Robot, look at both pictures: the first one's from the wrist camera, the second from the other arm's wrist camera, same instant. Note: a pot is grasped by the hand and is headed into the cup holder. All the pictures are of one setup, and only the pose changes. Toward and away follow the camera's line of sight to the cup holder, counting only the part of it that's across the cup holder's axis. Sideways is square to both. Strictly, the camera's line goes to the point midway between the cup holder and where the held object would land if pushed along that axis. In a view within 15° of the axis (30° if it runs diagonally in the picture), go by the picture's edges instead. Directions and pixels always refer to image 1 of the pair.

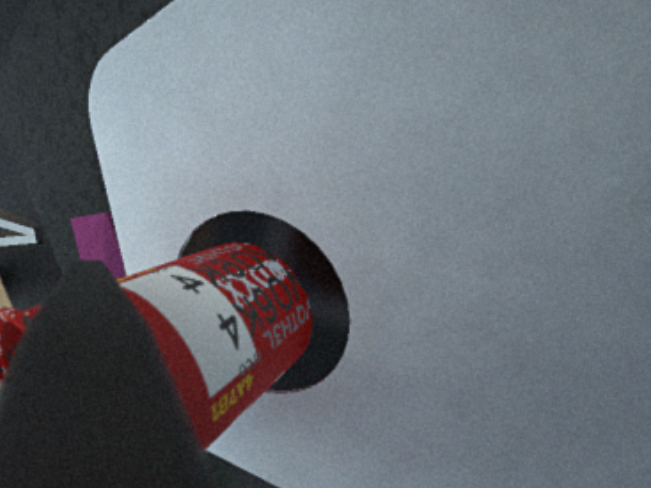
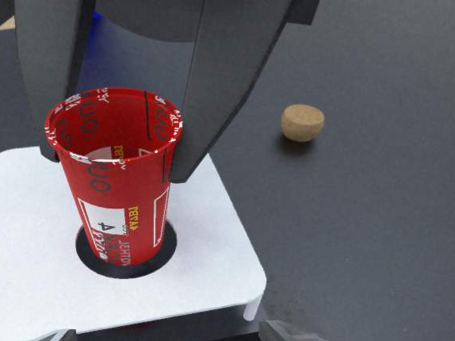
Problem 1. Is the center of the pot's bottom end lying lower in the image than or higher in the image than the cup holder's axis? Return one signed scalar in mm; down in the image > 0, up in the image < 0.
0

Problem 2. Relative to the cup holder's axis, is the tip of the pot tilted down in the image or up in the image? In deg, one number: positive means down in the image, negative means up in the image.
0

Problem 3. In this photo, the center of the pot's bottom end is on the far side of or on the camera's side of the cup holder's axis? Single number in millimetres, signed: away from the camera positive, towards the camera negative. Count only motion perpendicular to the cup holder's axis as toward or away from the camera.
0

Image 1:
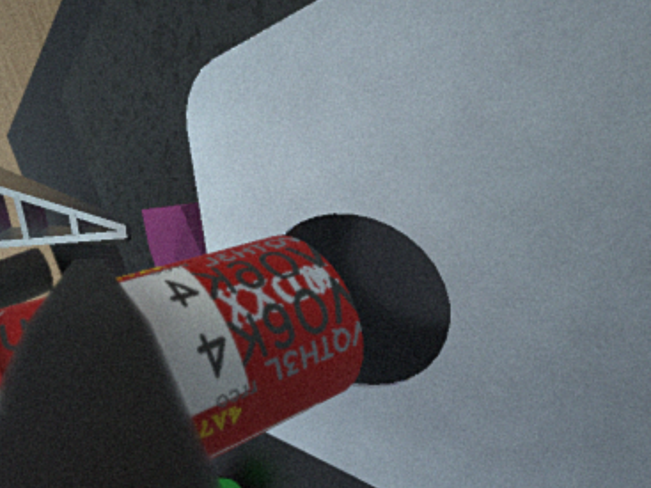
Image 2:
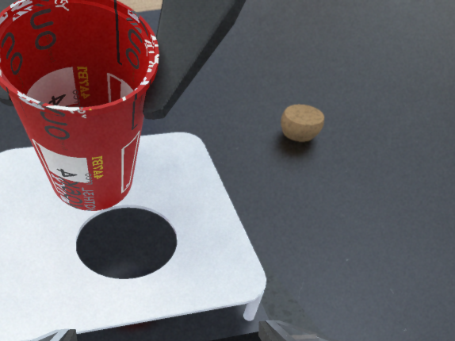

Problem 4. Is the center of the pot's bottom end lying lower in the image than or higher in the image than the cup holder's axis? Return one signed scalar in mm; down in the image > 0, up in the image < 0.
-2

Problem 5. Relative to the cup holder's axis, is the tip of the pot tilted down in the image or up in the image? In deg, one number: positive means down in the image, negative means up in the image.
8

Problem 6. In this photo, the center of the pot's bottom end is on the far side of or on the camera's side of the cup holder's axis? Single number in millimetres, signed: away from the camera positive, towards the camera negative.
-15

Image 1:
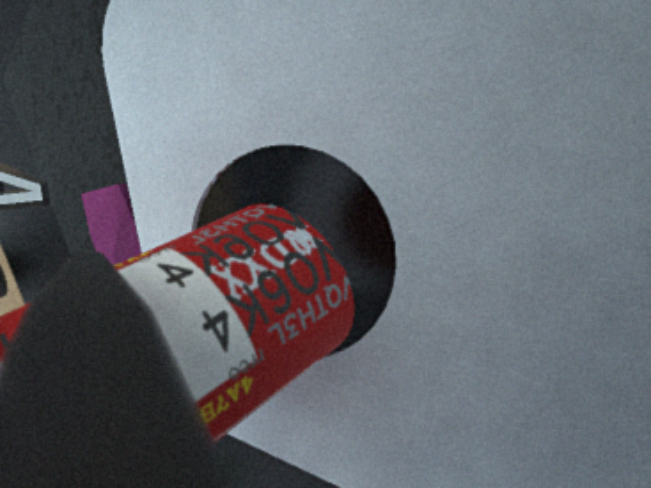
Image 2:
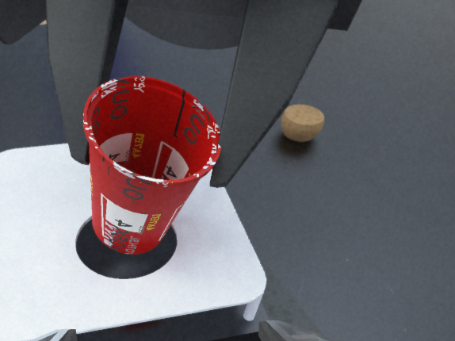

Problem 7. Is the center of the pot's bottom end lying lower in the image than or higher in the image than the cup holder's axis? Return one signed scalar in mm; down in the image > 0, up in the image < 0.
4

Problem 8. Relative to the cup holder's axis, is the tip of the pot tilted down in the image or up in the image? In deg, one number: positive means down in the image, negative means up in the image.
-3

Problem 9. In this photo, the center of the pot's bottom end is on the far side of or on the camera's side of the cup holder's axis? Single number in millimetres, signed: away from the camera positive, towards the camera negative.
-3

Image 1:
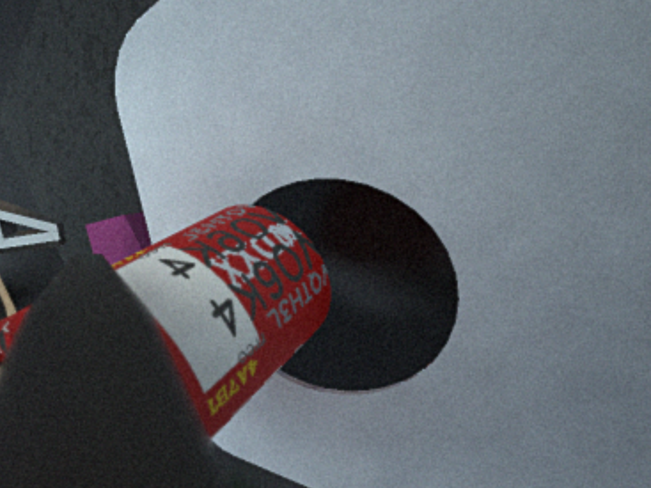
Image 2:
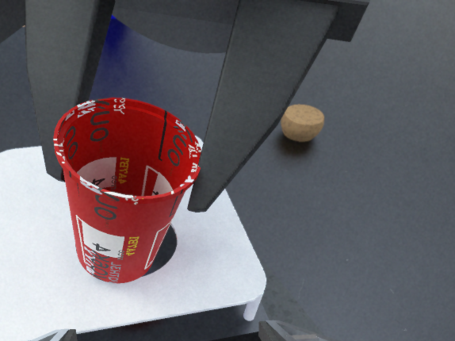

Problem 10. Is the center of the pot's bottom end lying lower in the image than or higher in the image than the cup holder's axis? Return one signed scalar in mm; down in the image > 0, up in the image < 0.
-10

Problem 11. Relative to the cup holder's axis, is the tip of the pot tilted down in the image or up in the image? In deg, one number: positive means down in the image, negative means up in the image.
-4

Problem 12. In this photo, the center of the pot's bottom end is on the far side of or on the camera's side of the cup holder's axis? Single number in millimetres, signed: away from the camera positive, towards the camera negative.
5

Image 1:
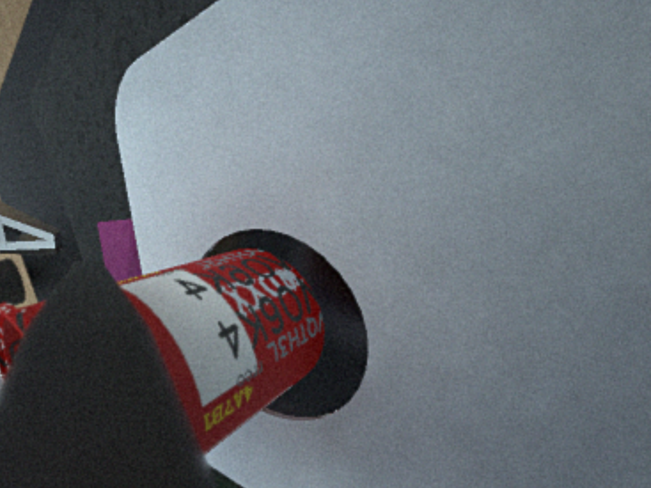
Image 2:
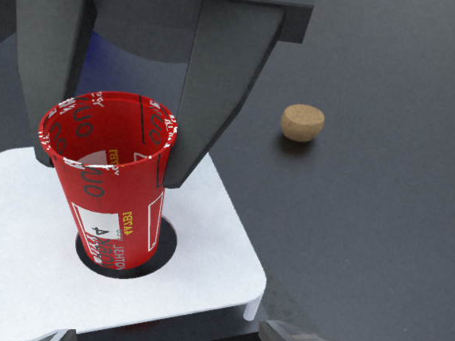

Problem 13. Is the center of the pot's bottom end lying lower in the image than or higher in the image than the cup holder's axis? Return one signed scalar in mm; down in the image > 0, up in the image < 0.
-3

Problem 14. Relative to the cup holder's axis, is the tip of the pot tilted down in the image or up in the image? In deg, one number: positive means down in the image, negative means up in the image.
0
